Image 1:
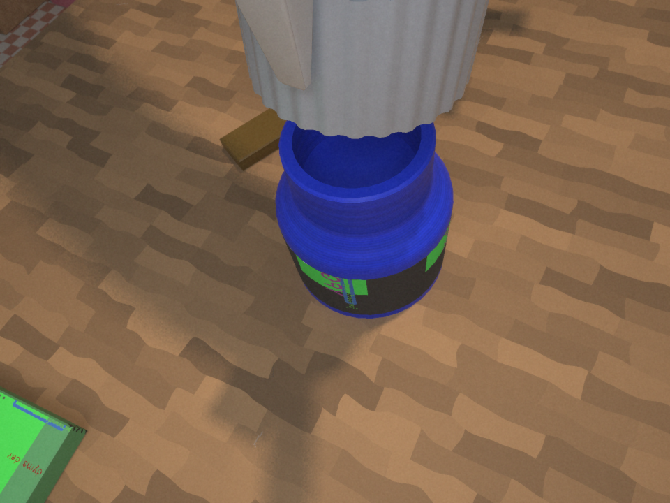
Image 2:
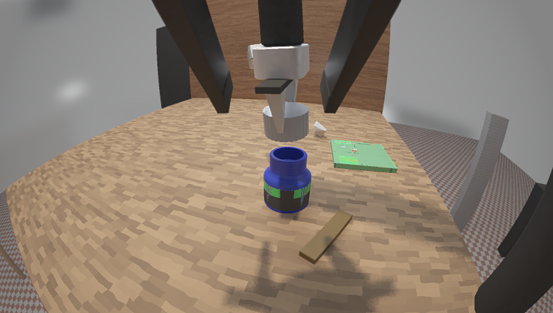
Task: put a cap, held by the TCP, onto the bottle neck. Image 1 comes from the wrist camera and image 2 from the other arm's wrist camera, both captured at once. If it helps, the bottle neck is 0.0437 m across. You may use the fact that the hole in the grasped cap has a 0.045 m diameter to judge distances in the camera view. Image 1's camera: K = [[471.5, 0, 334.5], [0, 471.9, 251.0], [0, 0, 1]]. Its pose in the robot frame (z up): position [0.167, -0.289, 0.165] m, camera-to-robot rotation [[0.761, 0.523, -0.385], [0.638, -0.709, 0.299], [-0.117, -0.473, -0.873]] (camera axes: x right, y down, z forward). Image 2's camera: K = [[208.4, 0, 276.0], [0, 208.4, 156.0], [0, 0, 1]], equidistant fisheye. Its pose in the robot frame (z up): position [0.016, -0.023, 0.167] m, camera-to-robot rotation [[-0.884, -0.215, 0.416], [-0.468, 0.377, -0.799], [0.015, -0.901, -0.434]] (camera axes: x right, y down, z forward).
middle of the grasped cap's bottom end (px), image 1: (358, 63)
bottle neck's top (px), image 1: (355, 135)
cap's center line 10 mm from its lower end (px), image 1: (359, 20)
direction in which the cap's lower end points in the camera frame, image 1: [0.02, 0.57, 0.82]
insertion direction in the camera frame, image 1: [0.12, 0.47, 0.87]
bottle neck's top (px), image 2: (288, 153)
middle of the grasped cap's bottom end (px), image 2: (286, 131)
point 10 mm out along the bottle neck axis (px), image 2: (288, 145)
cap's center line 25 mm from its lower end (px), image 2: (285, 110)
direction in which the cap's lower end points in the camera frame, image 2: [0.06, 0.84, 0.54]
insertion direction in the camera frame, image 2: [-0.01, 0.90, 0.43]
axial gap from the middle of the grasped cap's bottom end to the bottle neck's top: 26 mm
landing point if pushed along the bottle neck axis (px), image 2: (285, 152)
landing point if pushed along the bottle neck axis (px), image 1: (365, 141)

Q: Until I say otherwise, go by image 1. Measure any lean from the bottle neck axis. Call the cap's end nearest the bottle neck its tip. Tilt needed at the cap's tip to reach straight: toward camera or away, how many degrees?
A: Away, 6°

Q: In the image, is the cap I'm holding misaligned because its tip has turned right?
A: No

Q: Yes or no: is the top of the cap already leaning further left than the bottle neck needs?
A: no

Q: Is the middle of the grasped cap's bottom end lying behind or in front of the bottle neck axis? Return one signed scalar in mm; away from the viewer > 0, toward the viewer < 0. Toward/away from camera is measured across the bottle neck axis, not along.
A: -3

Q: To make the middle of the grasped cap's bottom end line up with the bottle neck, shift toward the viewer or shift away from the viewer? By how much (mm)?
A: away, 3 mm

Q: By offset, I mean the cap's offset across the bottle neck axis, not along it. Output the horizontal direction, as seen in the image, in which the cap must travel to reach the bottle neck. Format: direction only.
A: left

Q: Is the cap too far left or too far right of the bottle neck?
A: right
